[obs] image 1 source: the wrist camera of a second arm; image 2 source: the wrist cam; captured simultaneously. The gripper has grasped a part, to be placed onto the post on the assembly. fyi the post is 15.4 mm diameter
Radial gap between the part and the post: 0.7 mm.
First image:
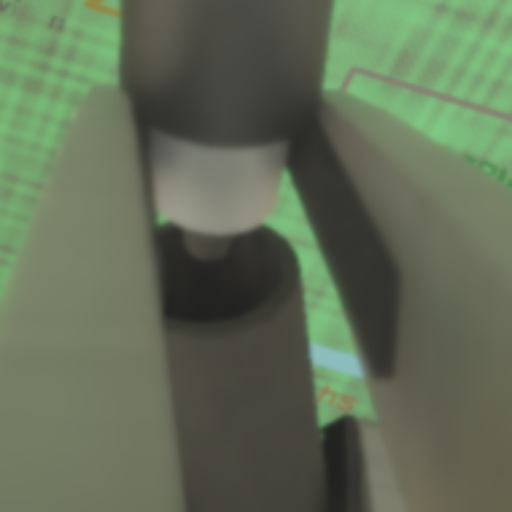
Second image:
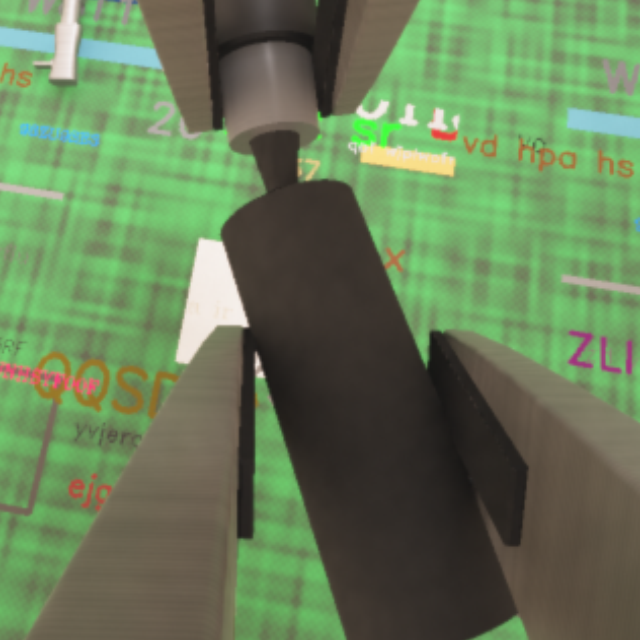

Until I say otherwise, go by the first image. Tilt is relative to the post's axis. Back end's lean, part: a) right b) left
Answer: a
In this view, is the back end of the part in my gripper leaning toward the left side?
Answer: No
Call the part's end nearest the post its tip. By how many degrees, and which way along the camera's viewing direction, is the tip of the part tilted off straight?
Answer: 8° away from the camera
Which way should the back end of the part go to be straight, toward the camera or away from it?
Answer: Away from the camera, by 8°.
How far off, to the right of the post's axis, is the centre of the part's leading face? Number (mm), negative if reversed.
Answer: 0.1
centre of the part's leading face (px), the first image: (205, 267)
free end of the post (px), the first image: (207, 243)
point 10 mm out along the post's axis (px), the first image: (202, 311)
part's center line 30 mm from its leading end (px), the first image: (237, 487)
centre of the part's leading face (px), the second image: (286, 214)
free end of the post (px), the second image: (282, 191)
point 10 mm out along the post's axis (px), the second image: (292, 258)
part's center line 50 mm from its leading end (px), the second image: (423, 594)
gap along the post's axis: 3.5 mm
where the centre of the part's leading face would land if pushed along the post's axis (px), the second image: (282, 191)
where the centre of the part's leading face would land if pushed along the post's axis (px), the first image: (207, 243)
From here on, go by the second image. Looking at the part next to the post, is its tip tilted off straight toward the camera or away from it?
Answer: Its tip is tilted off away from the camera.
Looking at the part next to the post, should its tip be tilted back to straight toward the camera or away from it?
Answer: Its tip should be tilted back toward the camera.
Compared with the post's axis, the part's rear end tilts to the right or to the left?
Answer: right
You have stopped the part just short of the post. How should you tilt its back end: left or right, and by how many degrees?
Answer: Left, 10°
